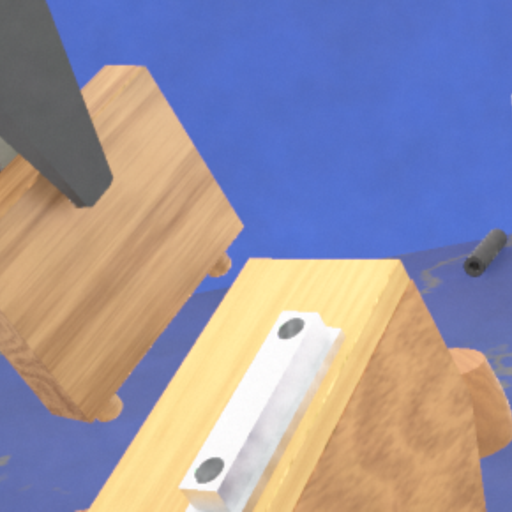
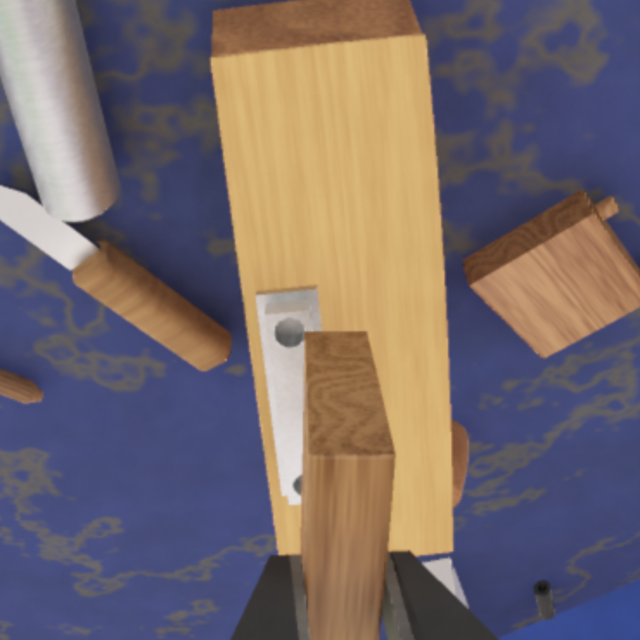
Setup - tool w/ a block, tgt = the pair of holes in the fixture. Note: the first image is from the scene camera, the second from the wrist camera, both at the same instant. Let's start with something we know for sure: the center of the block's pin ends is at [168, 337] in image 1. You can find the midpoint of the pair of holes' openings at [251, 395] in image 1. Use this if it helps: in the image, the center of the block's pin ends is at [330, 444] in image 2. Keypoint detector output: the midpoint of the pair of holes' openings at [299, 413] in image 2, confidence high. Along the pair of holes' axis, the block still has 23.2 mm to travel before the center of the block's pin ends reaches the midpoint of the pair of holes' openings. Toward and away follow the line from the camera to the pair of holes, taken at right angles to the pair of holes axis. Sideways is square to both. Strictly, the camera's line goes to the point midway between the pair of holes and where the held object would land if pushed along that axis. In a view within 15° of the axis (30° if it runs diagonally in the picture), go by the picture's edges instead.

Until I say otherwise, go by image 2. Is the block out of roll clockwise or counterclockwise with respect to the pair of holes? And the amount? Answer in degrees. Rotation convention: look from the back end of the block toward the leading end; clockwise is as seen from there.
7 deg clockwise
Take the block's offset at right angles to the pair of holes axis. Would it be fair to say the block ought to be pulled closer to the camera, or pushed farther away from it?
pushed
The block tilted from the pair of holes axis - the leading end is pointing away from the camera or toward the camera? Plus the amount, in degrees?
1 deg away
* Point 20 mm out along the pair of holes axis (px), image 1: [210, 332]
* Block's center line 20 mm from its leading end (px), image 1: [121, 270]
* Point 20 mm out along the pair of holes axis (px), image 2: [299, 458]
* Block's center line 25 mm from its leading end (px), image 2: [335, 514]
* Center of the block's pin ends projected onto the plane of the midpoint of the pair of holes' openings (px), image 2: [325, 392]
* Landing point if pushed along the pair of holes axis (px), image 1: [218, 410]
